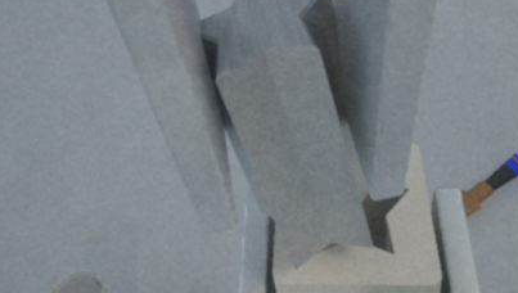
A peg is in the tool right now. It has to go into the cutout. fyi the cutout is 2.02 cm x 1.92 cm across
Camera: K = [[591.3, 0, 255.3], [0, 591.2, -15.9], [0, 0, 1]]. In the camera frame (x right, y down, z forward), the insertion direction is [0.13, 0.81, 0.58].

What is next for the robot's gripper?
Swing the peg's rear end 7.8 degrees right, pivoting on its tip. Turn it 12.4 degrees clockwise, as seen from its rear end. Shift the peg 4.8 mm right and 3.3 mm to the far side. Then slide it straight in.
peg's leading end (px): (322, 212)
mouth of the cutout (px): (351, 206)
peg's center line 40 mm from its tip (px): (258, 25)
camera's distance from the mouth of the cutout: 10.8 cm
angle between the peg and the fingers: 14.5 degrees
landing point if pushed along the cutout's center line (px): (323, 225)
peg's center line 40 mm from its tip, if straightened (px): (302, 21)
